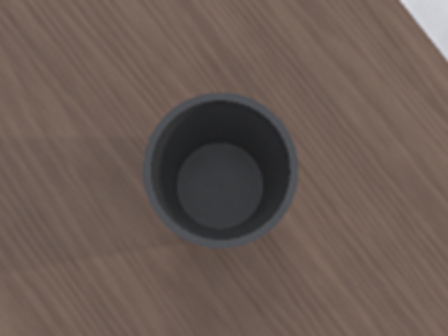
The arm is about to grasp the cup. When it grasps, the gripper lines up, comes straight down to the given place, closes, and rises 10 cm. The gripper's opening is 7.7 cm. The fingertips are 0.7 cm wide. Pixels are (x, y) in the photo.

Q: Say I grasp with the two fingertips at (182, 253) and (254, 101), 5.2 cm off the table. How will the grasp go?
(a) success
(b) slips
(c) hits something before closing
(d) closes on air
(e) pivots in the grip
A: a
